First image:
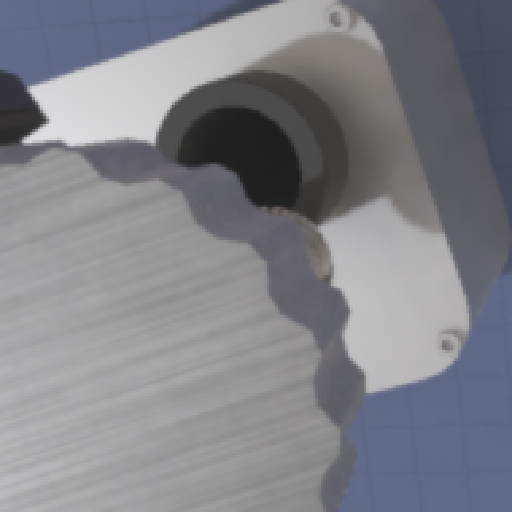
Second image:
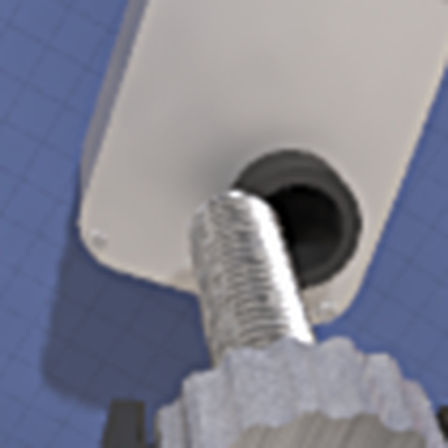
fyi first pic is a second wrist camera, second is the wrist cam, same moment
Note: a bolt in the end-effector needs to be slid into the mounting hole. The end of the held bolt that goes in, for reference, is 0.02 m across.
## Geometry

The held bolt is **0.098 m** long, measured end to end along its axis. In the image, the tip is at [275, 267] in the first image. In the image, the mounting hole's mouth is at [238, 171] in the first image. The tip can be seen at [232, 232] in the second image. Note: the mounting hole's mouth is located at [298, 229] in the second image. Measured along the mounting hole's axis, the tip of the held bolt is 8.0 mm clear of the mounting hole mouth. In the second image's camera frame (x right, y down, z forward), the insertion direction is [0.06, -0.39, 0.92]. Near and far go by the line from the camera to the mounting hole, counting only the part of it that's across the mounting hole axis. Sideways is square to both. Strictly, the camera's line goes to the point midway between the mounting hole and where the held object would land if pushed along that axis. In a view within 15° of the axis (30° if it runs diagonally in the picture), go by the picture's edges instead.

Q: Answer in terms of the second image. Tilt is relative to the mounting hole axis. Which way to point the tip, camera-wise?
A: Away from the camera.
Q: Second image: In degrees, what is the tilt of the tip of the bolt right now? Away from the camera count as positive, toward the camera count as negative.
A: -9°
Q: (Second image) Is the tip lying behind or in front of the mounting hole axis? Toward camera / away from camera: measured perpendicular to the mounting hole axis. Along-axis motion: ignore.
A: in front
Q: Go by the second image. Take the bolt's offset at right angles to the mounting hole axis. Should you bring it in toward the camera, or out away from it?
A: Out away from it
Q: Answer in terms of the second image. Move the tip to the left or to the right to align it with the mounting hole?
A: right
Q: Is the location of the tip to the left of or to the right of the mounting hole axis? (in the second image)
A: left
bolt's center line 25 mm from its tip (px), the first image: [241, 293]
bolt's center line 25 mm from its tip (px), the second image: [248, 290]
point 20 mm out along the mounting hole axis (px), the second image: [314, 258]
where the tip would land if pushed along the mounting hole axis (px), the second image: [228, 221]
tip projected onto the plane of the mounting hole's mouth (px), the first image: [290, 255]
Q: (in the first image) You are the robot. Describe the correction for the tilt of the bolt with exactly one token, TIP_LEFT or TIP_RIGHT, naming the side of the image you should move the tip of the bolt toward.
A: TIP_RIGHT
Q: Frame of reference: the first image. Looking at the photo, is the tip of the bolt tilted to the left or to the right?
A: To the left.
